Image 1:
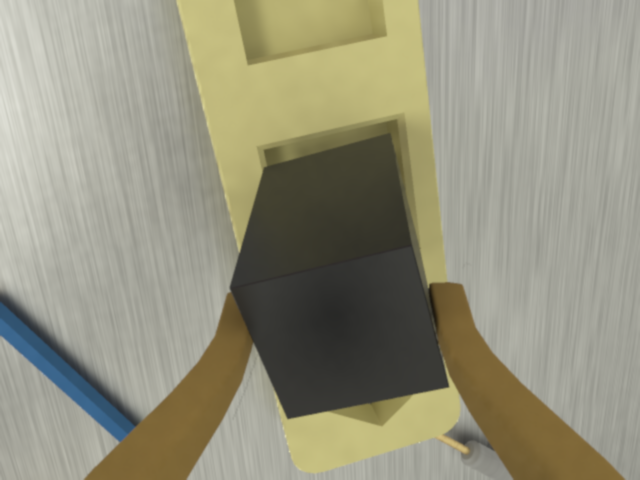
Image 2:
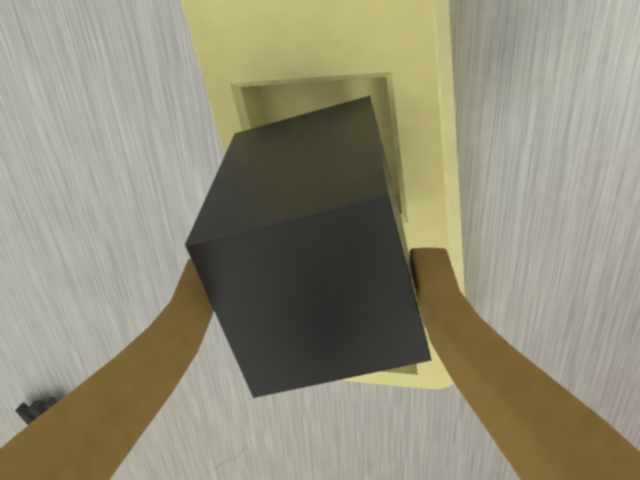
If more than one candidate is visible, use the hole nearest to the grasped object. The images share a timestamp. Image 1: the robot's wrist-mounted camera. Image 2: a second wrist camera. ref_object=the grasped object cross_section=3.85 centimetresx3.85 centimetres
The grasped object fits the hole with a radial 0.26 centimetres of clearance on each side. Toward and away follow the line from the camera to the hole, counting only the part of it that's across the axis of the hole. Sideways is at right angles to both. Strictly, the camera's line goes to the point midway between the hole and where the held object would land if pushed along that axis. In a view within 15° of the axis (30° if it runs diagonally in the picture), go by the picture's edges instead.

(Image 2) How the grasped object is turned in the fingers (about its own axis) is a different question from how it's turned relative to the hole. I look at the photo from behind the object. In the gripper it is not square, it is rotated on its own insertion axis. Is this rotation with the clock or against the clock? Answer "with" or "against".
against
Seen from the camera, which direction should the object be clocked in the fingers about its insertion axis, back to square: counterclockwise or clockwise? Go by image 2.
clockwise
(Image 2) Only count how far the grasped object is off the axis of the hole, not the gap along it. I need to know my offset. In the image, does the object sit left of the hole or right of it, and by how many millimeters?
Right of it, 3.2 mm
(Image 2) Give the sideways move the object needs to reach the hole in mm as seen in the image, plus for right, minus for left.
-3.2 mm
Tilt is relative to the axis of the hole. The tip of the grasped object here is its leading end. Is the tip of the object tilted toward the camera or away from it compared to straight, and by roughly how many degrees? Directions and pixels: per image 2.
Away from the camera, 14.0°
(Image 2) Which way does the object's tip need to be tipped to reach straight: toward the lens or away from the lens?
Toward the lens, by 14.0°.
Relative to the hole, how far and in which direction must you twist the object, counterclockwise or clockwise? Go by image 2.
Twist it 7.4° clockwise.
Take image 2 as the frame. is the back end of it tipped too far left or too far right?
right
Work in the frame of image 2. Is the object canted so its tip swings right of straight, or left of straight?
Left
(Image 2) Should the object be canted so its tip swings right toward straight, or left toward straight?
Right
